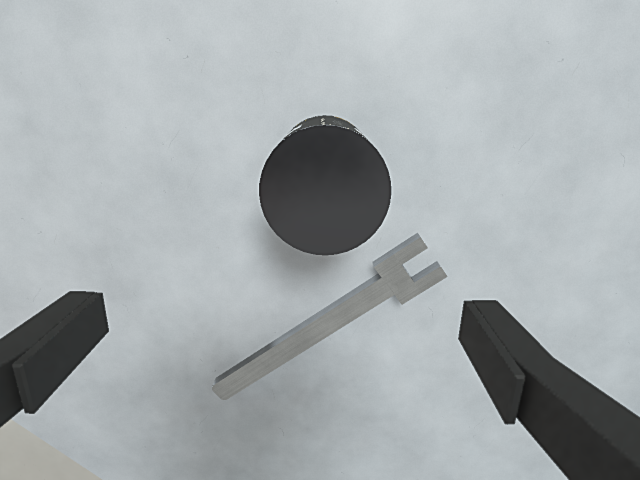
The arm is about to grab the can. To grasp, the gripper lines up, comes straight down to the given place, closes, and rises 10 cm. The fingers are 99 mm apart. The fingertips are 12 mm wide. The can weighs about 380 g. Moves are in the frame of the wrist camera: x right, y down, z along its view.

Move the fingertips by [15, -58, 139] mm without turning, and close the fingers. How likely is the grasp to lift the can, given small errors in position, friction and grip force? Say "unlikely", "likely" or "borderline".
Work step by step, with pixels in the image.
Open fingertips: [246, 178] and [407, 181]
Their height above the table: 85 mm
Way in: clear.
The fingers overlap it by 25 mm from their tips.
Width at the pads: 73 mm
Once gripped, the pads press on it head-on.
Weight: about 380 g
Center of mass: [324, 175], 3 mm horizontally from the middle of where it's gripped
The pads can hold that.
Answer: likely

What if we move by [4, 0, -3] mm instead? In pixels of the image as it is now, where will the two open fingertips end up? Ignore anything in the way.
[116, 313] and [477, 321]

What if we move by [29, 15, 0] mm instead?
[211, 364] and [565, 372]

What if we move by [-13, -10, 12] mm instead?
[82, 271] and [403, 278]

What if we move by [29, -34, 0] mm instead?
[211, 188] and [564, 196]
